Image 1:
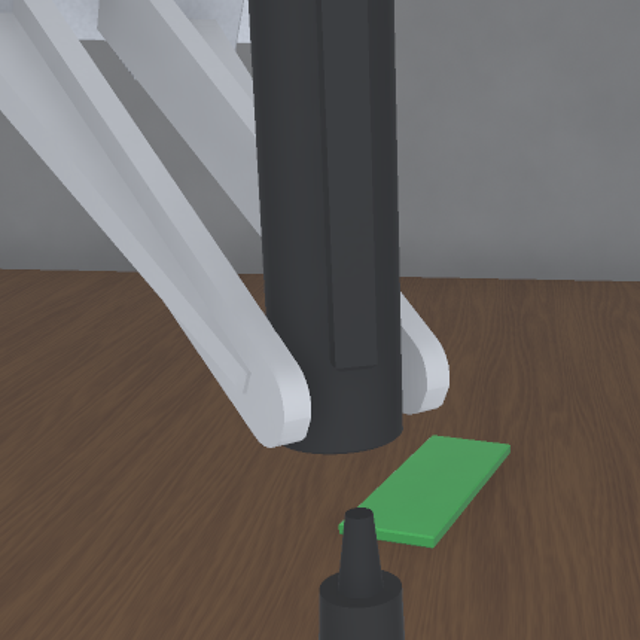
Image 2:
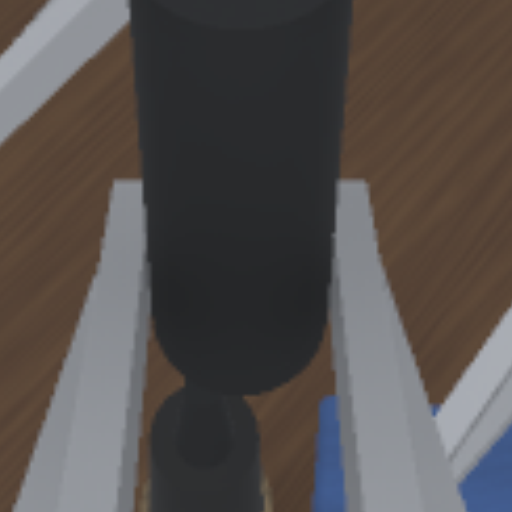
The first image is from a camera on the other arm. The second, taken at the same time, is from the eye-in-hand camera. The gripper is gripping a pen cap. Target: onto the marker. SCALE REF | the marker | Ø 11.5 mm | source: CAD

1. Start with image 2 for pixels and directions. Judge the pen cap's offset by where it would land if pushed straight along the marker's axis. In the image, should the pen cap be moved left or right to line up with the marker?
Left
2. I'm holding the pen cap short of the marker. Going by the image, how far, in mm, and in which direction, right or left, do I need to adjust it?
3 mm, left
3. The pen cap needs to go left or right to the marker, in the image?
Left
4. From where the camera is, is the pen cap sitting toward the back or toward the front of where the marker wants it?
back
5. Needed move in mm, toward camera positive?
1 mm
